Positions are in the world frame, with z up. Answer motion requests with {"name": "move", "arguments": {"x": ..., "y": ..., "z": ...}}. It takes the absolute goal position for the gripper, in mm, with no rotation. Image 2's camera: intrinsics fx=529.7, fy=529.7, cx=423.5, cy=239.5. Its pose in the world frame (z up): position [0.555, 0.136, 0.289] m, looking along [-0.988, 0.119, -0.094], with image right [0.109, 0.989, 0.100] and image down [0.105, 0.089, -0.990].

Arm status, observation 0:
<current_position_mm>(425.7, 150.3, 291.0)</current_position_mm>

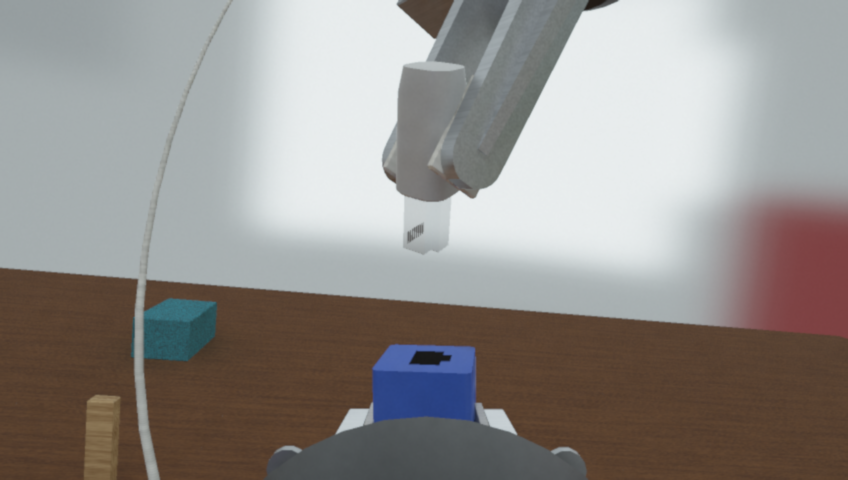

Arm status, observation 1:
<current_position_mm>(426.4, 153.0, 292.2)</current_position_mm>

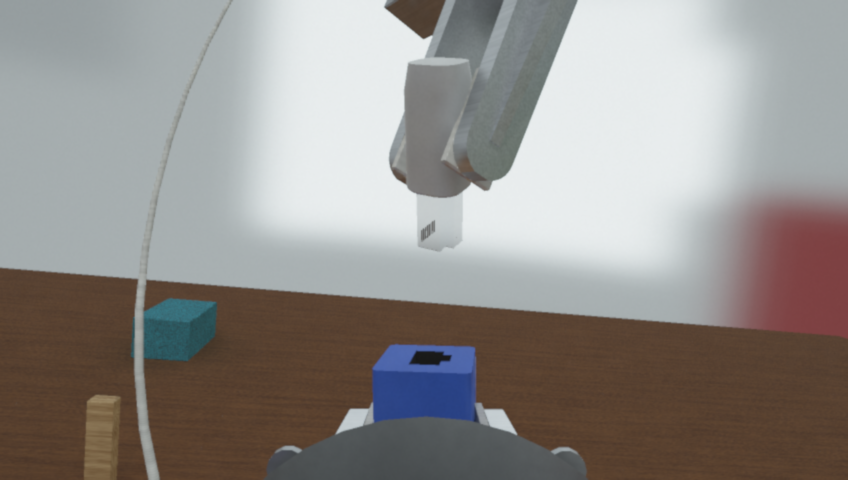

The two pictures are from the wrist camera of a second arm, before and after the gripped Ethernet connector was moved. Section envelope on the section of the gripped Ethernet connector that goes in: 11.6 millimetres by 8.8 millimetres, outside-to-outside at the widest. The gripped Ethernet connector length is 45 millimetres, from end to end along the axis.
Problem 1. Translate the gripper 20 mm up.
{"name": "move", "arguments": {"x": 426.4, "y": 153.0, "z": 312.2}}

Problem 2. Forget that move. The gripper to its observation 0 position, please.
{"name": "move", "arguments": {"x": 425.7, "y": 150.3, "z": 291.0}}
